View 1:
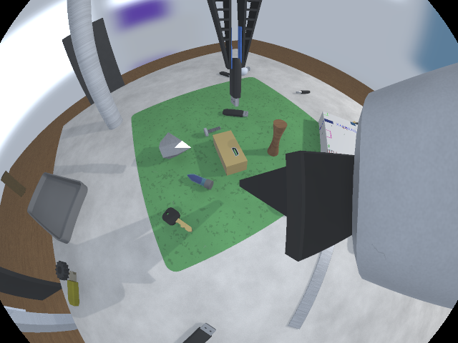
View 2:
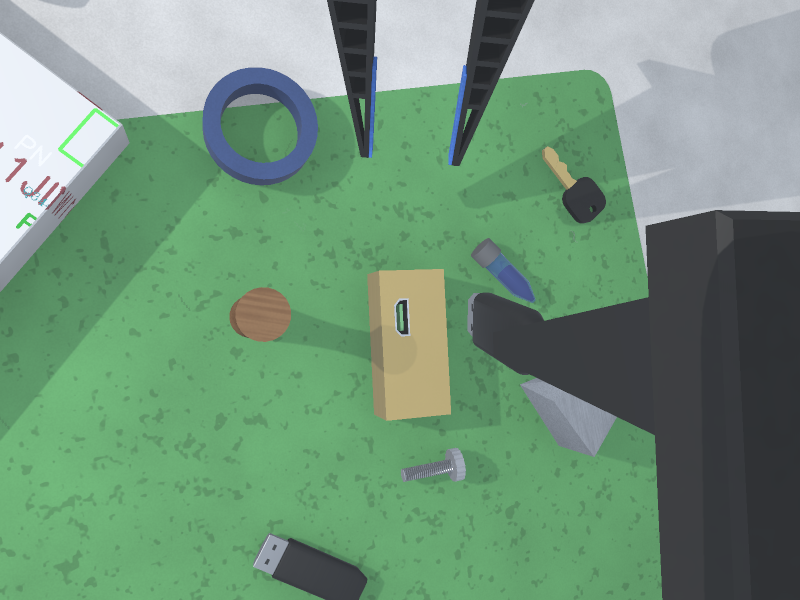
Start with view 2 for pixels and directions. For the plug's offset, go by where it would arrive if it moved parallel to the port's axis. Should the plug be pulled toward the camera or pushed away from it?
pulled

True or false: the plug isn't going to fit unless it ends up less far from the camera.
True

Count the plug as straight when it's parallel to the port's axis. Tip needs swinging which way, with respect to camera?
Toward the camera.

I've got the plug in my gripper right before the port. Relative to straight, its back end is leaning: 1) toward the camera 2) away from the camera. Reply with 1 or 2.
1

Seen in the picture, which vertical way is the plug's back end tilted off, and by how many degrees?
Down, 10°

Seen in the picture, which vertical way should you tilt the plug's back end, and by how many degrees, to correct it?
Up, 10°

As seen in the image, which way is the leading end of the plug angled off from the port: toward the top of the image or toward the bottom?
top
